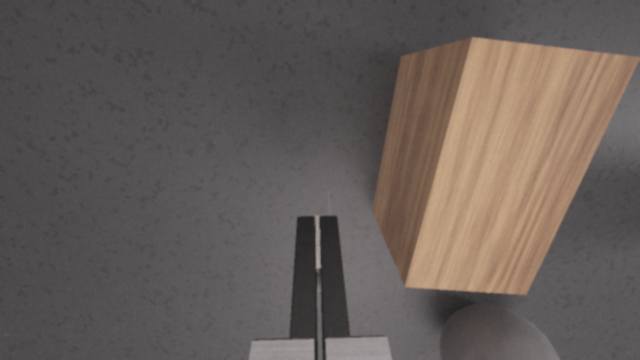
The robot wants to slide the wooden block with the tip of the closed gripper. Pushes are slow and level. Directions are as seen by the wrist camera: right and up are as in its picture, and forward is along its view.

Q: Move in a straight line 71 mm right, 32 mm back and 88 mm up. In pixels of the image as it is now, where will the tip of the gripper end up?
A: [503, 8]

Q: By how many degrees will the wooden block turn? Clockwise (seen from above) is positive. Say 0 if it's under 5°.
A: 22

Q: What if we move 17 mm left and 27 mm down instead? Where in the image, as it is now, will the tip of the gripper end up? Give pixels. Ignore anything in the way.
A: [282, 280]

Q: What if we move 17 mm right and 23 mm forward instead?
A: [347, 220]
